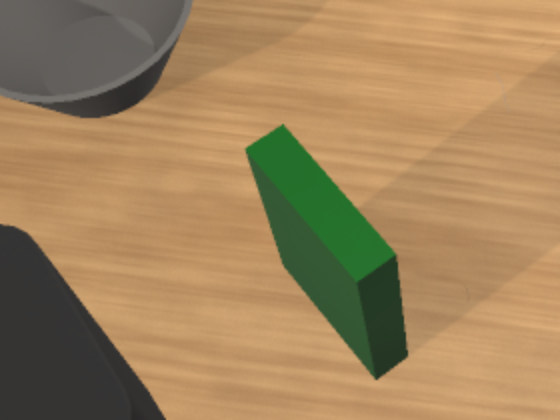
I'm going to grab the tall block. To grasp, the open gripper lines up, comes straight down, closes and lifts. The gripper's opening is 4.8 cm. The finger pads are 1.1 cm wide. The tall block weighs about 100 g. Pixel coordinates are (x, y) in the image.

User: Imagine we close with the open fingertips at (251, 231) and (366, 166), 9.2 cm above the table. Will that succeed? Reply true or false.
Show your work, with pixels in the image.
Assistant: Way in: clear.
The fingers overlap it by 0.6 cm from their tips.
Width at the pads: 1.7 cm
Once gripped, the pads press on it head-on.
Weight: about 100 g
Center of mass: (332, 260), 0.5 cm horizontally from the middle of where it's gripped
The pads can hold that.
Answer: true
